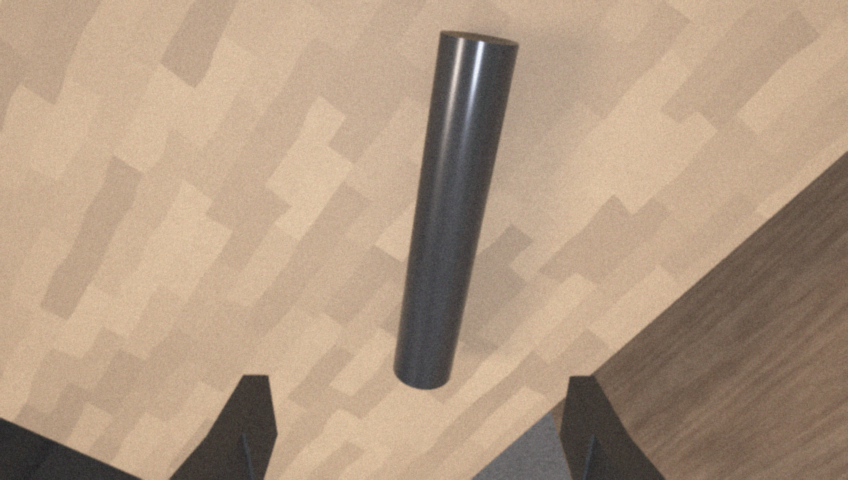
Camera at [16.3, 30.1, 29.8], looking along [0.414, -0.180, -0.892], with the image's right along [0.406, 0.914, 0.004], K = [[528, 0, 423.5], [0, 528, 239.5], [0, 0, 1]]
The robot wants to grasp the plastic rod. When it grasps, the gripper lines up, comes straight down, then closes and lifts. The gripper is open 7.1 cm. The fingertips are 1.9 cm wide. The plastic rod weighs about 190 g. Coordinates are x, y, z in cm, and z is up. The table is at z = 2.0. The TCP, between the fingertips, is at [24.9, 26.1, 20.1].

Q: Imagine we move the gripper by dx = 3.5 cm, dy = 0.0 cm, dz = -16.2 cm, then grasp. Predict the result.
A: It's held firmly, and lifts cleanly.
